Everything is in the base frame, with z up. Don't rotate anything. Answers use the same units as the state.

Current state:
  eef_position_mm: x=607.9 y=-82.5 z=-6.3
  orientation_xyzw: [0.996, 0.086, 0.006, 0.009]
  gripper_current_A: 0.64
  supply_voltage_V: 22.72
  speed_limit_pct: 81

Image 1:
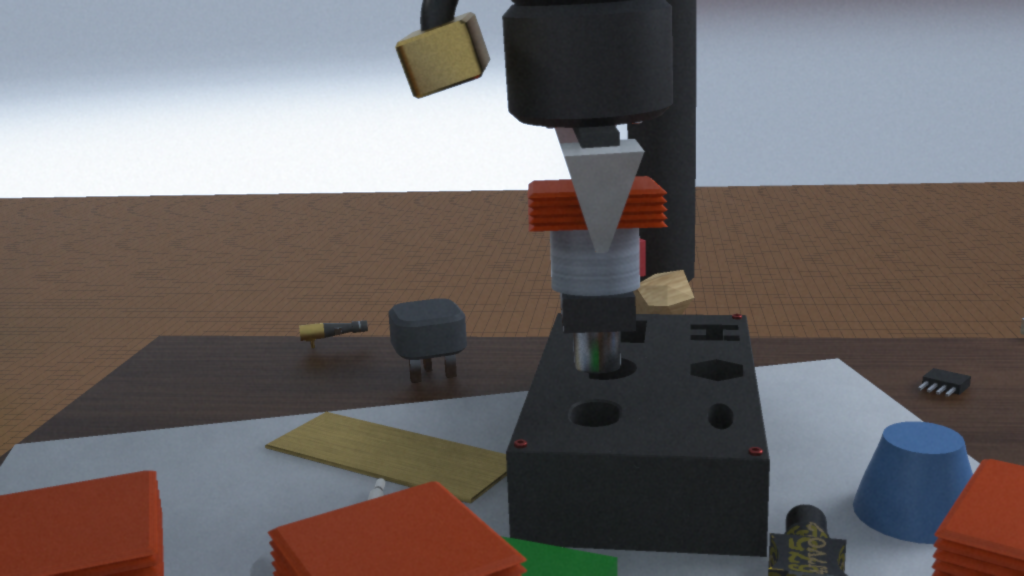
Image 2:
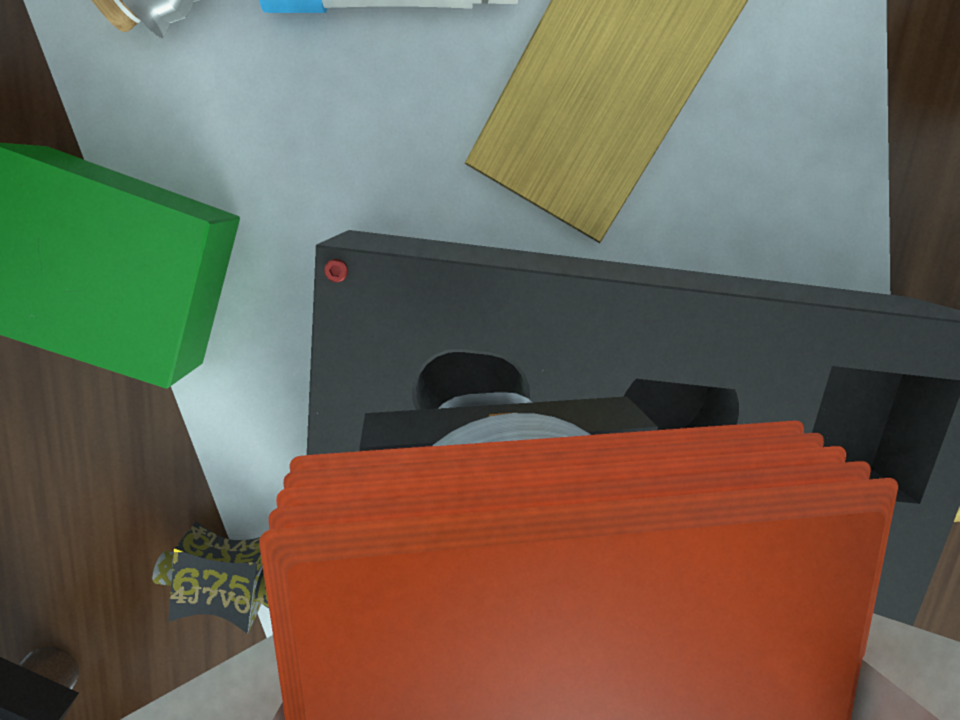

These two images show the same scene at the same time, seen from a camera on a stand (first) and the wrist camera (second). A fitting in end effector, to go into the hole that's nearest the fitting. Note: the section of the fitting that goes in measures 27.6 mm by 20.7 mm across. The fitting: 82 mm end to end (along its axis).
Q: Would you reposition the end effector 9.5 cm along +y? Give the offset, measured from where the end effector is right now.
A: x=0.0 y=95.0 z=0.0
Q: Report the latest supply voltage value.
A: 22.72 V
